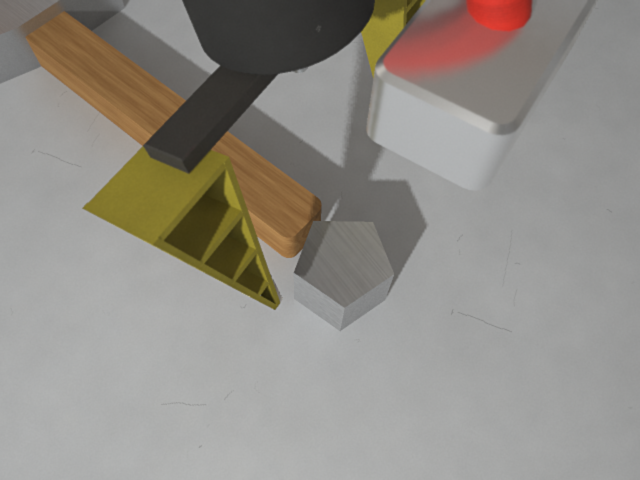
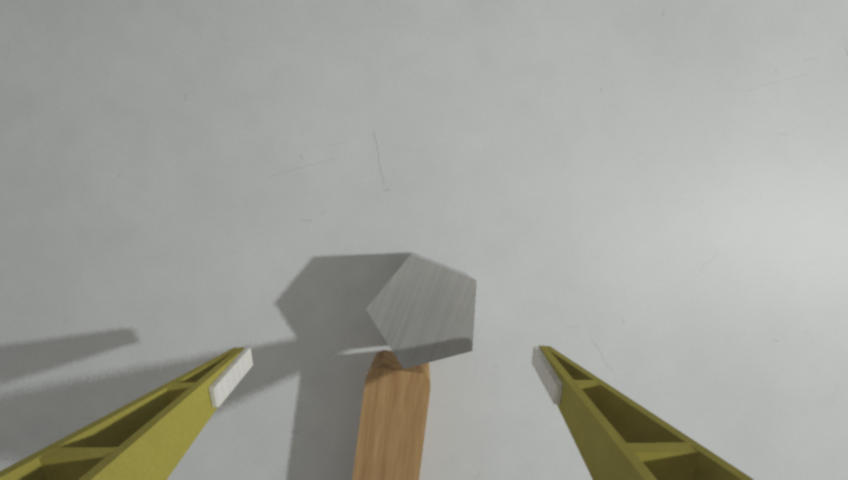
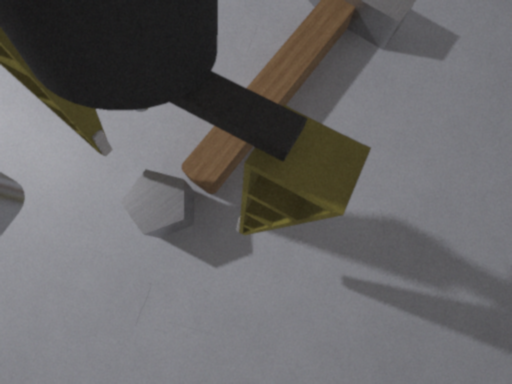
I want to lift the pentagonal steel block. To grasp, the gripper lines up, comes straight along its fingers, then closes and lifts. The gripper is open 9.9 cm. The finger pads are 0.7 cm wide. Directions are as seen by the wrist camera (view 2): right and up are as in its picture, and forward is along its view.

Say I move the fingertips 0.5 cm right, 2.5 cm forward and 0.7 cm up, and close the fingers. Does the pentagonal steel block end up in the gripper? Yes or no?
Yes
